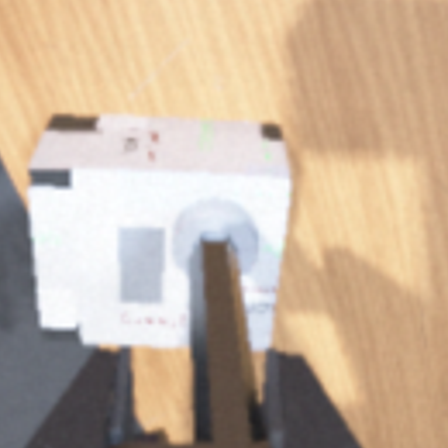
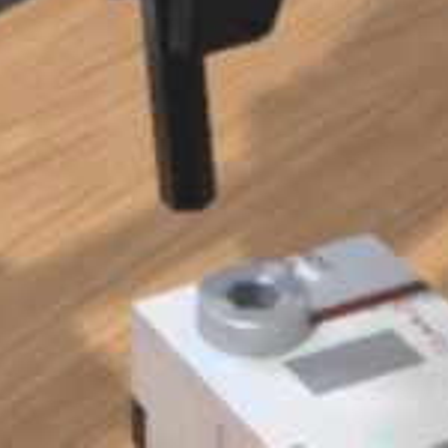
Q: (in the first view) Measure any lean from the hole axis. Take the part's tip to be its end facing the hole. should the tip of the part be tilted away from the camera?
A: no
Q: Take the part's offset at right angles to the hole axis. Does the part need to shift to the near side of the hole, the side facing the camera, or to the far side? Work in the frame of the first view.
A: far
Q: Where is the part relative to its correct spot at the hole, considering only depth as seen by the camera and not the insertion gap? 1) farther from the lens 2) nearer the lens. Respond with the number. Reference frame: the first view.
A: 2
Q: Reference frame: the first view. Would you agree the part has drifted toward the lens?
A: Yes
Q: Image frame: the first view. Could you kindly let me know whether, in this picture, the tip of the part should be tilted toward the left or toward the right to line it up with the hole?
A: The tip should be tilted toward the right.
